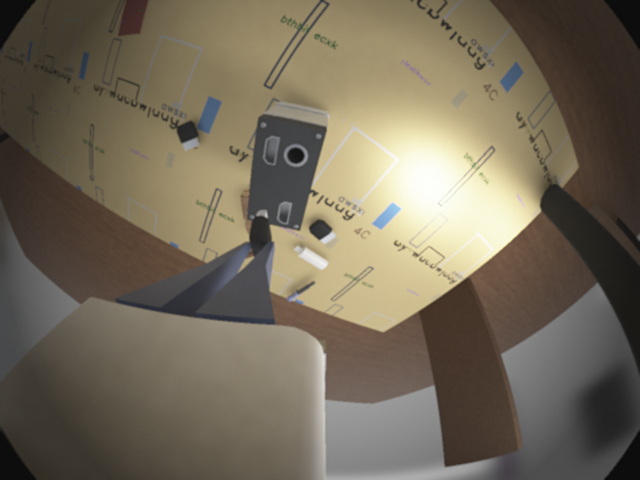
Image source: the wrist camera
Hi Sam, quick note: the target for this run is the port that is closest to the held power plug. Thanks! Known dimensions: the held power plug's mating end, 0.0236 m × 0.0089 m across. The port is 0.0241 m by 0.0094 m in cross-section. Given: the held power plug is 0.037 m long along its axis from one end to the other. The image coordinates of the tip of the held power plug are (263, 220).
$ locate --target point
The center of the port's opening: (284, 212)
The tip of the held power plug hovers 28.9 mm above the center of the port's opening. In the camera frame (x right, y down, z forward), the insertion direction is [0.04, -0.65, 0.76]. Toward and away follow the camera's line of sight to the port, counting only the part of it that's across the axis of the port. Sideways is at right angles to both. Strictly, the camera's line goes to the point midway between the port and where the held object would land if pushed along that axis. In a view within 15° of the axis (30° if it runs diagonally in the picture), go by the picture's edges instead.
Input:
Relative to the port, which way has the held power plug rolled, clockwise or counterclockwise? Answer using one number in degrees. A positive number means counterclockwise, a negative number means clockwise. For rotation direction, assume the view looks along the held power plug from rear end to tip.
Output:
+14
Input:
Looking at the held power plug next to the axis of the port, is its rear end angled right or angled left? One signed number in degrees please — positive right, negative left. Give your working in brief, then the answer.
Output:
Tip at (263, 220)
30 mm back along its center line: (260, 245)
If it were straight, that would be at (254, 243)
The difference has a component of 5.9 px right
At about 1.28 px/mm, that's 5.9 / 1.28 = 4.6 mm
Its rear end leans asin(4.6 / 30) = 9° that way, so its tip points left
Final answer: +9
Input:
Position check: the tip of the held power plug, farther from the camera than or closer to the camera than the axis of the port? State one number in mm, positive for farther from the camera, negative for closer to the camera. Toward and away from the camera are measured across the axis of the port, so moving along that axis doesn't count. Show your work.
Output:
Tip at (263, 220), port at (284, 212)
Gap along the axis ≈ 28.9 mm
Pushed straight in, it lands at (270, 203)
Its miss has a component of 4.3 px closer to the camera
Scale that way ≈ 0.84 px/mm
Offset = 4.3 / 0.84 = 5.1 mm
Final answer: -5.1
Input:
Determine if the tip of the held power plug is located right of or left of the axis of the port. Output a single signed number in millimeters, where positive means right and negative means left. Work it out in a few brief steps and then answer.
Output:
Tip at (263, 220), port at (284, 212)
Gap along the axis ≈ 28.9 mm
Pushed straight in, it lands at (270, 203)
Its miss has a component of 16.4 px left
Scale that way ≈ 1.01 px/mm
Offset = 16.4 / 1.01 = 16.2 mm
Final answer: -16.2
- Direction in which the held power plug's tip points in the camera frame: [-0.11, -0.68, 0.72]
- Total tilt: 9°
